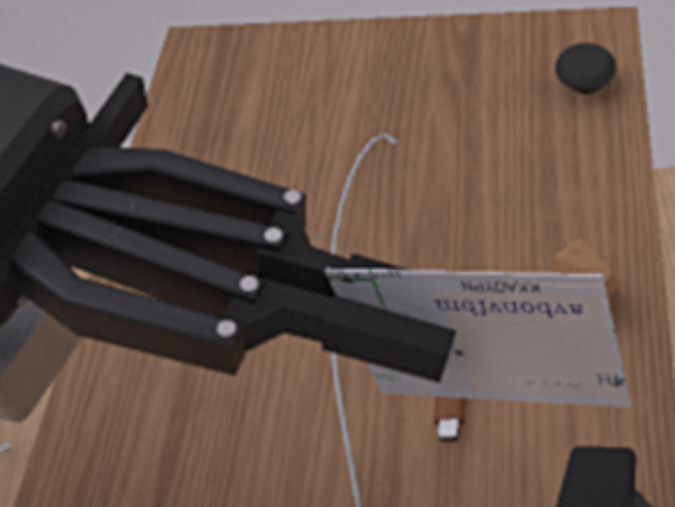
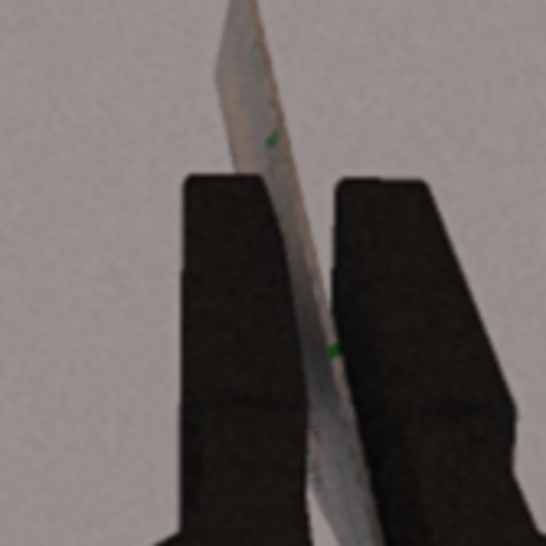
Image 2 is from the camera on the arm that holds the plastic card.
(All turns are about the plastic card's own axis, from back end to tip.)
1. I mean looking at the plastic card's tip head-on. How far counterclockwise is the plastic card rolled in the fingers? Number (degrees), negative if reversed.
-13
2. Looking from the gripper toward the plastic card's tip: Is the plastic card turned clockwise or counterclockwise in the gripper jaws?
counterclockwise
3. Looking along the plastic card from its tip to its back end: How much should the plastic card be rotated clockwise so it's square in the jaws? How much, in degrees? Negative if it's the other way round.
-13
